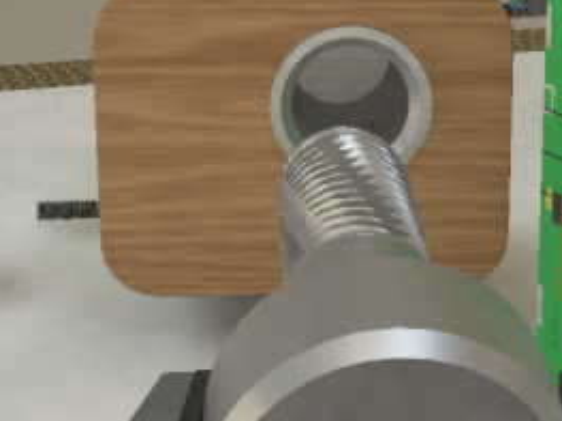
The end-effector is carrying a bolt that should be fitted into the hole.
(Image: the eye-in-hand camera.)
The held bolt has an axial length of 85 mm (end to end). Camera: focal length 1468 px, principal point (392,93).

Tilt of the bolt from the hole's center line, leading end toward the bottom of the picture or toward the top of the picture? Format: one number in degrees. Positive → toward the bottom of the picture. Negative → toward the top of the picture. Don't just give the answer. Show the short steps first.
Leading end at (343,185)
50 mm back along its center line: (367,342)
If it were straight, that would be at (364,308)
The difference has a component of 34.7 px toward the bottom of the picture
At about 7.88 px/mm, that's 34.7 / 7.88 = 4.4 mm
Its rear end leans asin(4.4 / 50) = 5° that way, so its leading end points toward the top of the picture
Answer: -5
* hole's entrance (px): (351,106)
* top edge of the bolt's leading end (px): (343,129)
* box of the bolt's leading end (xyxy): [283, 129, 402, 240]
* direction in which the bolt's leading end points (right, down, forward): [-0.09, -0.32, 0.94]

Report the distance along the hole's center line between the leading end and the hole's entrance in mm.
Can't tell exactly from nearly end-on: about 27 to 55 mm. A side view would help.
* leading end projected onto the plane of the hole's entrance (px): (330,113)
